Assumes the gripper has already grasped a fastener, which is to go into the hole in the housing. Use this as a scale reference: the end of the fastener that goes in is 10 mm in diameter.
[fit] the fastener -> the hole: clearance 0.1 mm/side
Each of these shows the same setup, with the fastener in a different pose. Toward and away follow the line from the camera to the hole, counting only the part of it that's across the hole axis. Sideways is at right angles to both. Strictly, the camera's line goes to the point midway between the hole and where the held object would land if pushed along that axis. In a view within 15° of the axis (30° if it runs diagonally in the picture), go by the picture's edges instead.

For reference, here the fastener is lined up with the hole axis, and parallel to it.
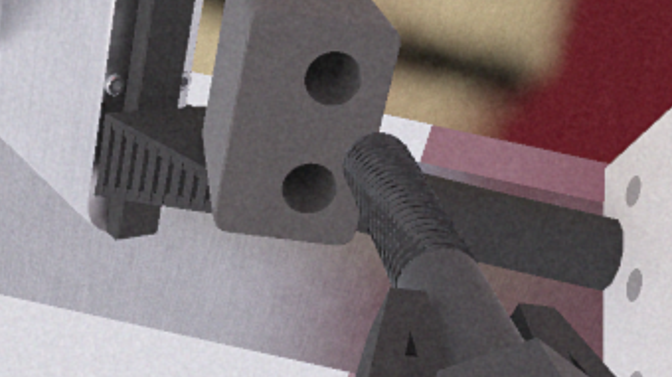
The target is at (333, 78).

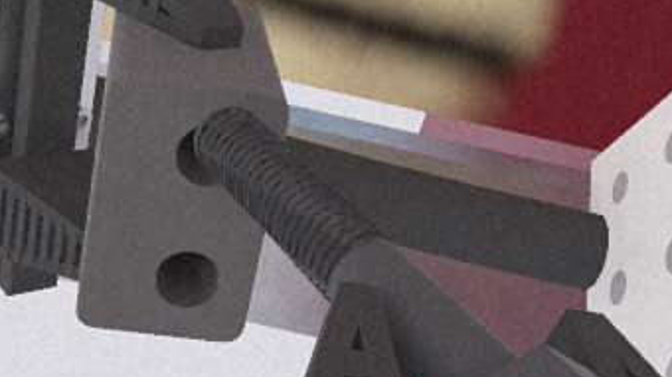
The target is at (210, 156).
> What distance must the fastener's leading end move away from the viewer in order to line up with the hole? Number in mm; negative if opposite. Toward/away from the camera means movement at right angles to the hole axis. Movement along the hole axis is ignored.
7
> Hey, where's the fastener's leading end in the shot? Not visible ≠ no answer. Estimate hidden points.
(224, 135)
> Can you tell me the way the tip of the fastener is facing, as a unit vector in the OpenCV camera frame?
[-0.42, -0.43, 0.80]

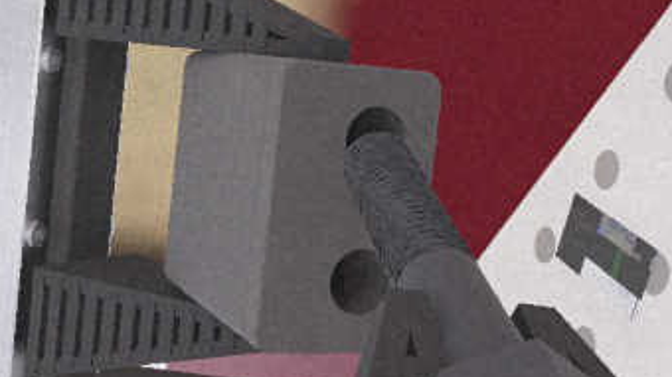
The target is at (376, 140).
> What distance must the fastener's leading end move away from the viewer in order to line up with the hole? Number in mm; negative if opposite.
2
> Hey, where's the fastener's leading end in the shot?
(376, 162)
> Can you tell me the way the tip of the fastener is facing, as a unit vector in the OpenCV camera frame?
[-0.03, -0.36, 0.93]

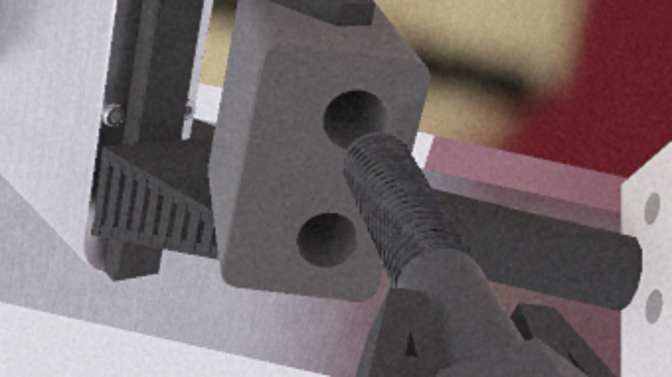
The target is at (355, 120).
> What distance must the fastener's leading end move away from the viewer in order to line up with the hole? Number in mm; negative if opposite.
0
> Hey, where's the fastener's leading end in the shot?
(376, 162)
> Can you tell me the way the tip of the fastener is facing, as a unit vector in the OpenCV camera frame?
[-0.03, -0.36, 0.93]

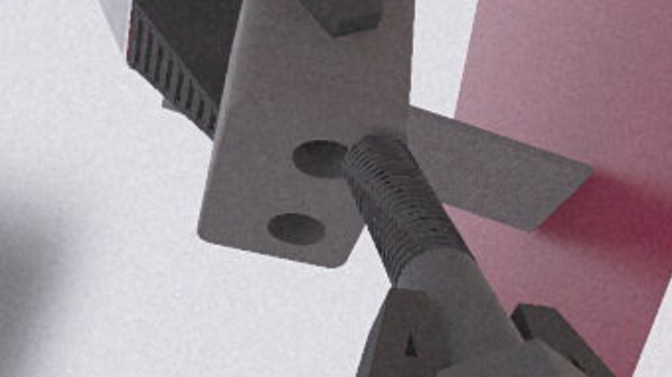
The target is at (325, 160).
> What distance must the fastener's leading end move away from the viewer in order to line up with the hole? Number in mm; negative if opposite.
7
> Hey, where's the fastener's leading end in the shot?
(376, 162)
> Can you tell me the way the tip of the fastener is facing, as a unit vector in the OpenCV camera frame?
[-0.03, -0.36, 0.93]

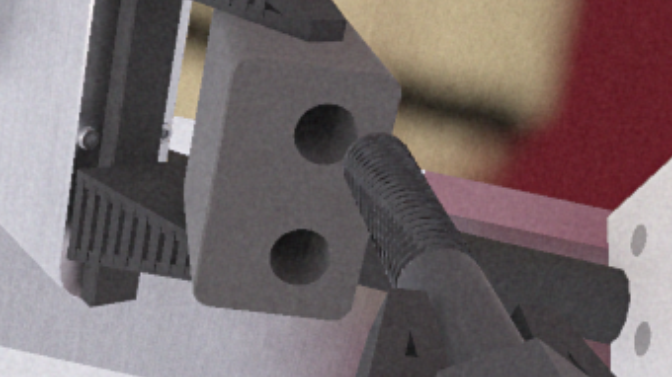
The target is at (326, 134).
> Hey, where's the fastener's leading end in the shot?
(376, 162)
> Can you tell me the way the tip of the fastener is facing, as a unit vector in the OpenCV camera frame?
[-0.03, -0.36, 0.93]

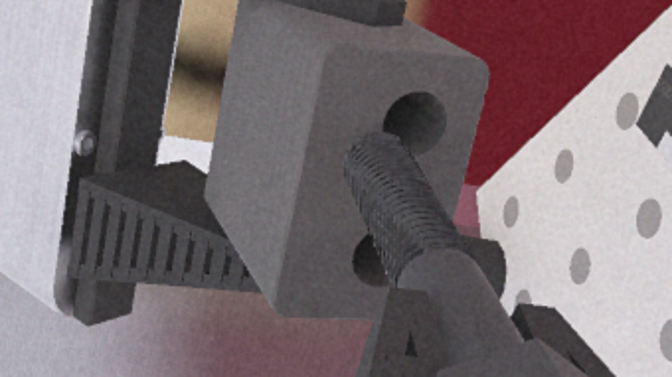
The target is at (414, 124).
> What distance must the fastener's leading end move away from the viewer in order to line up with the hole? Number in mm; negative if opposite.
3
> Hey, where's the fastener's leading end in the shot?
(376, 162)
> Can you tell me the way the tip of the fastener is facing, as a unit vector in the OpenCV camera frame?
[-0.03, -0.36, 0.93]

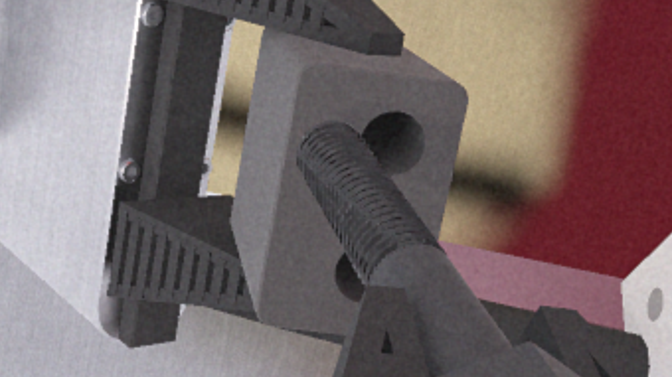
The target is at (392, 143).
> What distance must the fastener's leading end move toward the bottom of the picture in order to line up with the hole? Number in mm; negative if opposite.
2
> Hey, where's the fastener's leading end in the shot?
(328, 150)
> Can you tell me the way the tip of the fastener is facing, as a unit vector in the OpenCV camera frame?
[-0.14, -0.39, 0.91]
